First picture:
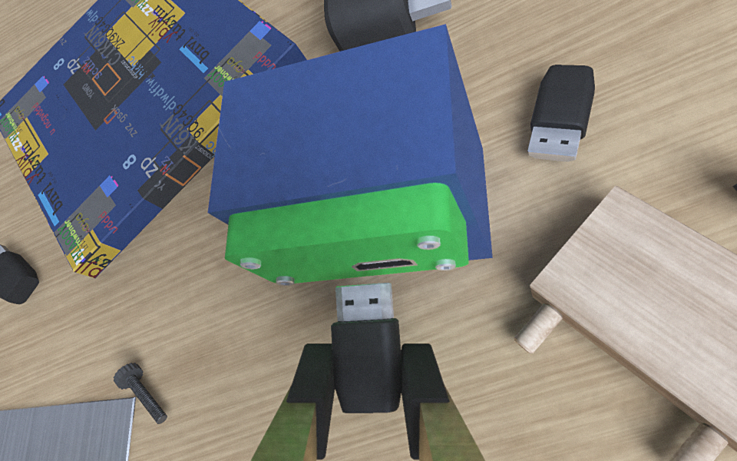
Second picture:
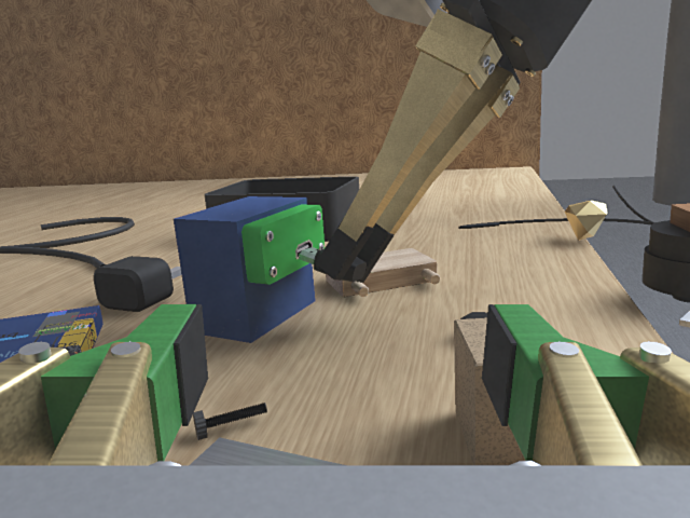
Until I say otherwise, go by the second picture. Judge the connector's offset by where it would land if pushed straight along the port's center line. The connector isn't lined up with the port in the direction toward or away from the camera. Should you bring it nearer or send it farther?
Farther
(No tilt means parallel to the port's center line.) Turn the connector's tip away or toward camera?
away
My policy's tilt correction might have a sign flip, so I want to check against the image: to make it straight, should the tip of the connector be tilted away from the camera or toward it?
The tip should be tilted away from the camera.
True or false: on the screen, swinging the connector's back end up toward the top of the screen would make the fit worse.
False
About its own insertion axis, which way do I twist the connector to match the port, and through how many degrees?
Counterclockwise, through 7 degrees.
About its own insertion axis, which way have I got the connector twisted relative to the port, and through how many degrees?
Clockwise, through 7 degrees.
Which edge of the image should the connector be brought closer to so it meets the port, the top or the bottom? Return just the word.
top
